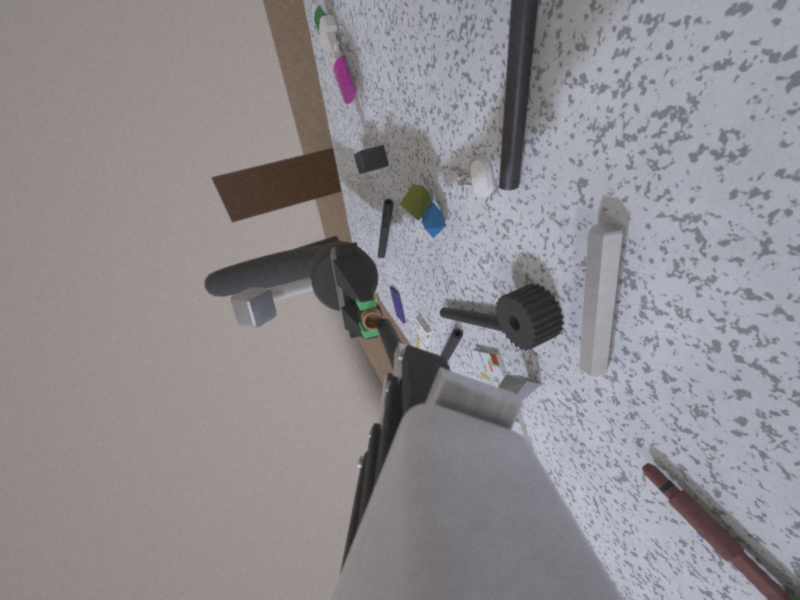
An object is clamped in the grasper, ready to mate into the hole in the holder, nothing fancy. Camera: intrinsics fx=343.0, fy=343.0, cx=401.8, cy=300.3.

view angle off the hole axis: 23 deg
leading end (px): (384, 325)
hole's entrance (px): (372, 321)
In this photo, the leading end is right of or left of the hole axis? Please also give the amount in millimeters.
right, 7.2 mm
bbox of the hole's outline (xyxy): [364, 313, 380, 328]
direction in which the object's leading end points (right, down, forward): [-0.20, -0.28, 0.94]
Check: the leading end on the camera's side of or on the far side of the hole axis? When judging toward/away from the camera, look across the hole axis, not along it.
far side
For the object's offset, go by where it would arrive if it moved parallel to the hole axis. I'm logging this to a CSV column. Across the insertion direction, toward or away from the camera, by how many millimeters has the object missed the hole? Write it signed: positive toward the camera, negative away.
-5.9
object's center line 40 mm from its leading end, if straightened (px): (393, 349)
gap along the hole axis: 1.4 mm
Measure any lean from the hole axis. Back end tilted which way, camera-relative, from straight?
Toward the camera.
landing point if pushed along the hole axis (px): (383, 324)
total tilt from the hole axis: 3 deg
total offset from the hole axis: 9.2 mm
